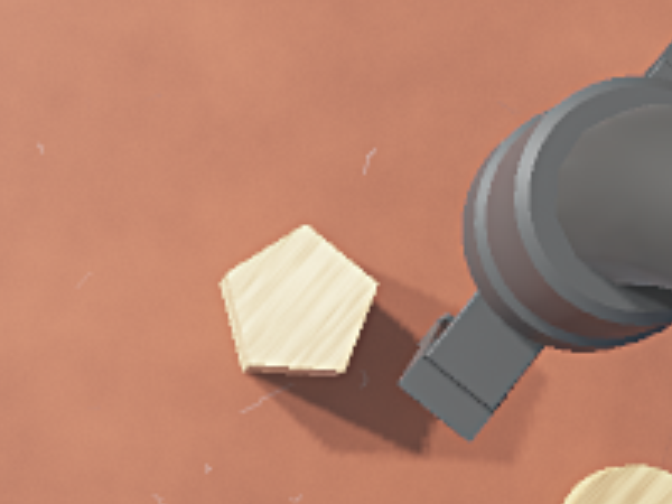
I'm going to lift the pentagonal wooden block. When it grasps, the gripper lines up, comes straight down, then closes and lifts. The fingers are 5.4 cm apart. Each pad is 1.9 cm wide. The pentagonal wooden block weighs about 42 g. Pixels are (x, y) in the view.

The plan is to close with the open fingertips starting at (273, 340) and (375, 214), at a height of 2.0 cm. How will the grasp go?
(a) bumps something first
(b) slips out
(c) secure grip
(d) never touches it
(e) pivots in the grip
a
